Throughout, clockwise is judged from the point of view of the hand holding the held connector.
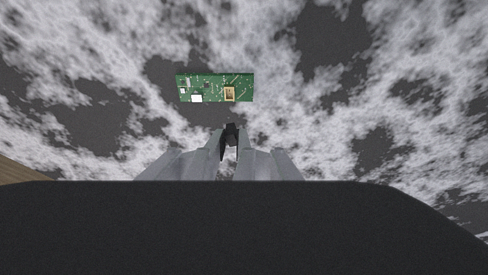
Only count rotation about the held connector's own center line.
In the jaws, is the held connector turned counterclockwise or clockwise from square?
counterclockwise
